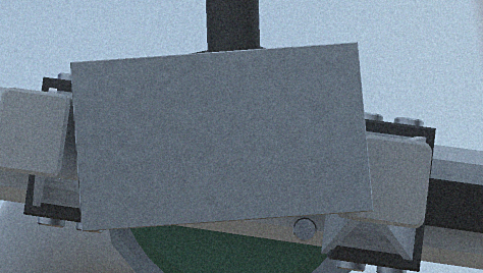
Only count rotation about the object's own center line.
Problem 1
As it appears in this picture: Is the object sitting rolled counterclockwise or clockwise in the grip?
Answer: counterclockwise
